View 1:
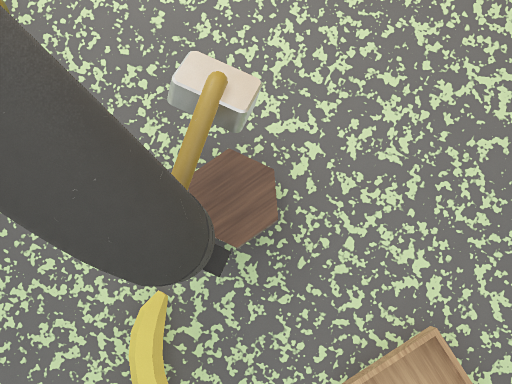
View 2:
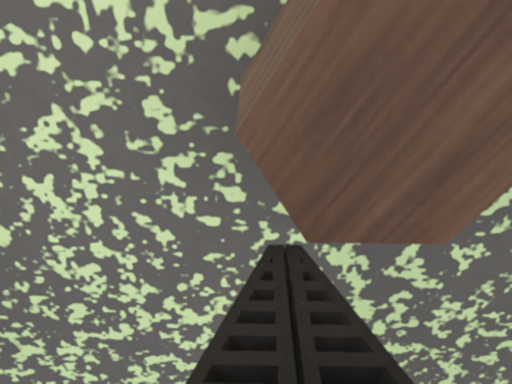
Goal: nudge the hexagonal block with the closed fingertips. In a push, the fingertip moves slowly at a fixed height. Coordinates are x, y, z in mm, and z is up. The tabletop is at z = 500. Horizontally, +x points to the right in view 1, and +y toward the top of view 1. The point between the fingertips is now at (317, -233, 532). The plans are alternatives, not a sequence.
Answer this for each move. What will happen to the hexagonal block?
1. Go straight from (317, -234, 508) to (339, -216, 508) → It slides along with almost no turn.
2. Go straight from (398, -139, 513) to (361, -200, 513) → It slides along with almost no turn.
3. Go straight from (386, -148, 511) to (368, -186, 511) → It slides along with almost no turn.
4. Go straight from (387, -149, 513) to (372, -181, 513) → It slides along with almost no turn.
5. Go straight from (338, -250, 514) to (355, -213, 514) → It slides along with almost no turn.
